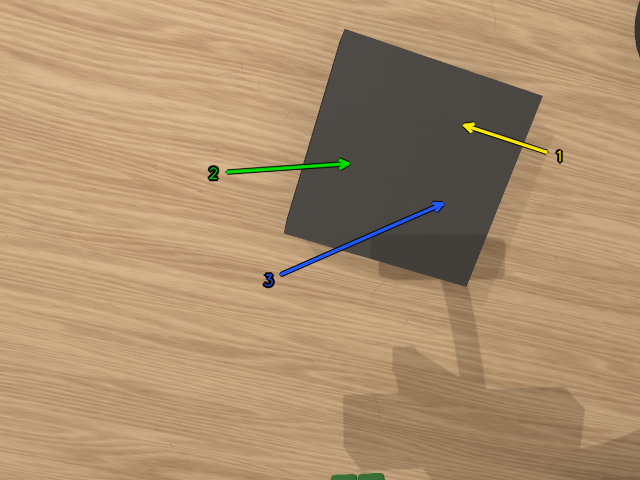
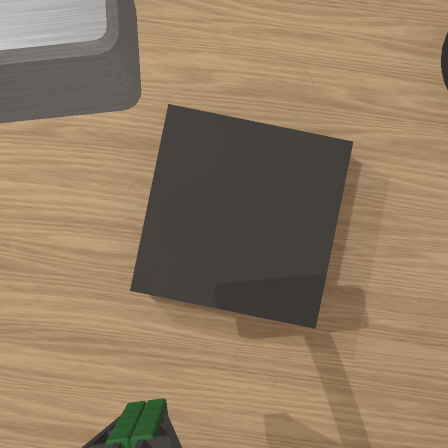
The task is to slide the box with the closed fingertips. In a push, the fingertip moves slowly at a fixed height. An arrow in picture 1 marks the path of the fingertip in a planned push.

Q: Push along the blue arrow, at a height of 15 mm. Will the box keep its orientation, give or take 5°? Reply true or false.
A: false
